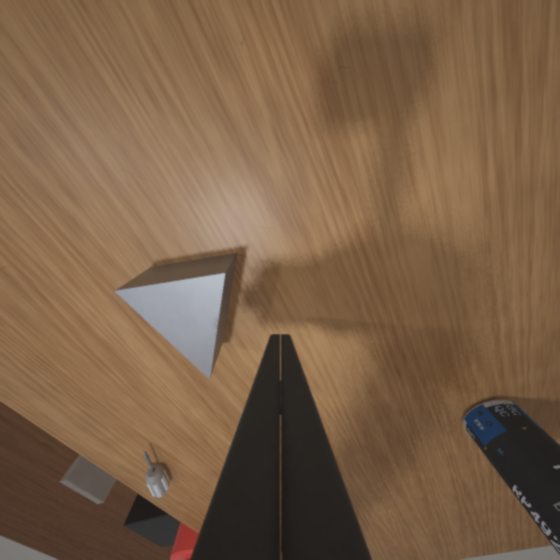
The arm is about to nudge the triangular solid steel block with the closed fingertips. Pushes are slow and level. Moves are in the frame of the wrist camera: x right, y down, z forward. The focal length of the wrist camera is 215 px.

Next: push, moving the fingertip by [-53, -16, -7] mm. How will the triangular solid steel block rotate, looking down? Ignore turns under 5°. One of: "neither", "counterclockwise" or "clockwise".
neither

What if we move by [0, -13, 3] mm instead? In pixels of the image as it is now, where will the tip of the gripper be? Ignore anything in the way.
[280, 315]

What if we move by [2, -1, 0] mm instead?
[283, 333]

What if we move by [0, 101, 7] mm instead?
[280, 477]

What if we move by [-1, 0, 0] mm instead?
[278, 335]

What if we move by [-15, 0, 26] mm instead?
[260, 327]

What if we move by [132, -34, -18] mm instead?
[508, 286]

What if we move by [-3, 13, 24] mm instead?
[275, 345]
